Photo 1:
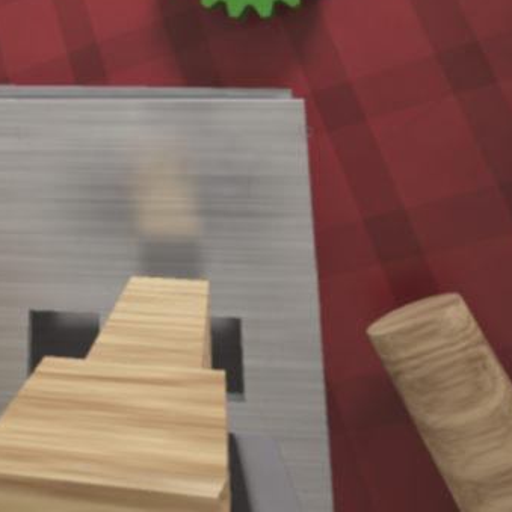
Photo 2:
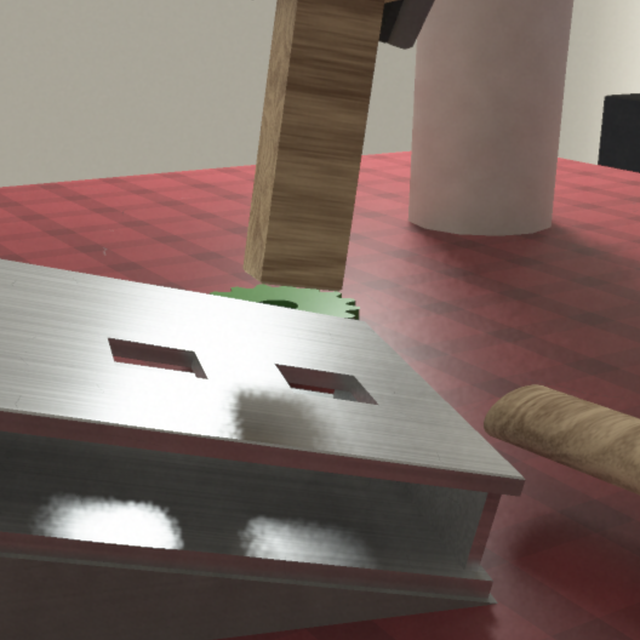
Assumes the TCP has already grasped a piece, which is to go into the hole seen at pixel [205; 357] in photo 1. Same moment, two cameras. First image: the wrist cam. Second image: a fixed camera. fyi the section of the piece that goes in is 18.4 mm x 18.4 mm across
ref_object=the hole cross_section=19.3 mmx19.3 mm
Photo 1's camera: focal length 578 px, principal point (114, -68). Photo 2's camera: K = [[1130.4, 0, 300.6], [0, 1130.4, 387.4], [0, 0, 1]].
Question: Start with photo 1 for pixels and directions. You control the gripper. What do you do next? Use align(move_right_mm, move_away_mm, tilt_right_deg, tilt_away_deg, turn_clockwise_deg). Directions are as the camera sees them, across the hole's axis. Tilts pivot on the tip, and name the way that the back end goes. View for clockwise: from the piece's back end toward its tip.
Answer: align(8.1, 15.3, 4, 6, 0)
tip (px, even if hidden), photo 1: (170, 322)
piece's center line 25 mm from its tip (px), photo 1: (160, 364)
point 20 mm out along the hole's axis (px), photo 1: (210, 402)
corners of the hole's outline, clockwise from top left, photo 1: (167, 314), (241, 317), (245, 402), (169, 398)
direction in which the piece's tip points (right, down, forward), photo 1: [0.17, 0.30, 0.94]
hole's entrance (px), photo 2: (325, 383)
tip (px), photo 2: (290, 281)
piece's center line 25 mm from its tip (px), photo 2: (306, 168)
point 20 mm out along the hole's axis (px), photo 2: (347, 296)
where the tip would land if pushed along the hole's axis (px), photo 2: (273, 356)
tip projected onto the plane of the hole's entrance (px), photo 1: (171, 292)
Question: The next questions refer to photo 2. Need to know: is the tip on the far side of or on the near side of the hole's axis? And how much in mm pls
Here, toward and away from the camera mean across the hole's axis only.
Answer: 12 mm to the far side
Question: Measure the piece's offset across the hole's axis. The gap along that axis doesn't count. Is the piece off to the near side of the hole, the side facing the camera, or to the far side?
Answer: far
